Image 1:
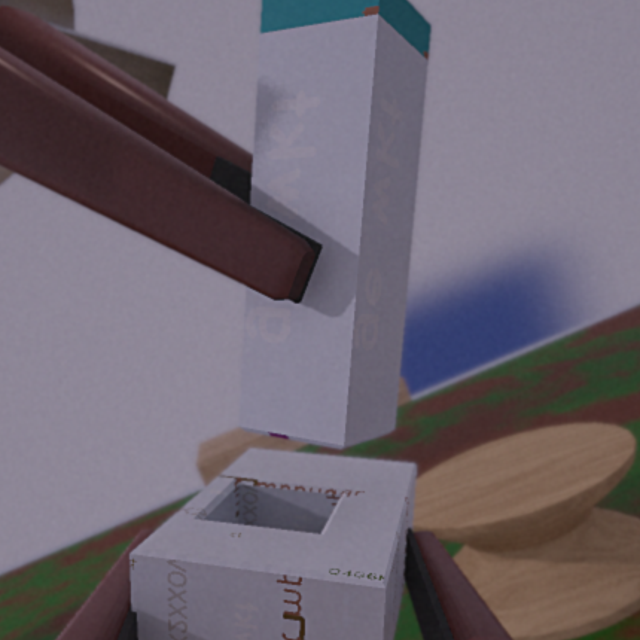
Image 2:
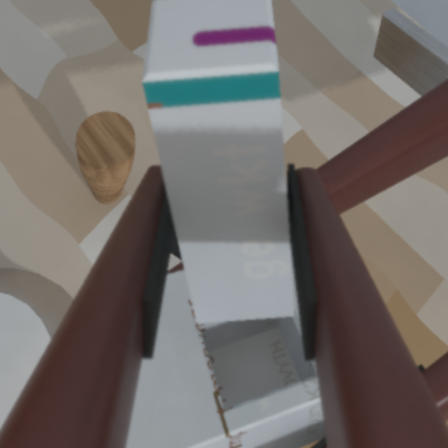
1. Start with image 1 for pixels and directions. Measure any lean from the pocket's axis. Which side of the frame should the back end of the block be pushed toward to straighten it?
Left

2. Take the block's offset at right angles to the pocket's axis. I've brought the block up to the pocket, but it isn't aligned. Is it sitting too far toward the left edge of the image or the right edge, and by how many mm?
The right edge, 6.1 mm

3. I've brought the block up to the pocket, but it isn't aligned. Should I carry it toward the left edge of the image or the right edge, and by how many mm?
The left edge, 6.1 mm

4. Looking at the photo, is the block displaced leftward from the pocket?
No

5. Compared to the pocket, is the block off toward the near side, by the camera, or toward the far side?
Toward the near side, 1.6 mm.

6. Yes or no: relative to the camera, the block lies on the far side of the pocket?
No

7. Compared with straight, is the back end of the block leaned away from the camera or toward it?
Away from the camera

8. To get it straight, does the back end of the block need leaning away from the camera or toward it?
Toward the camera
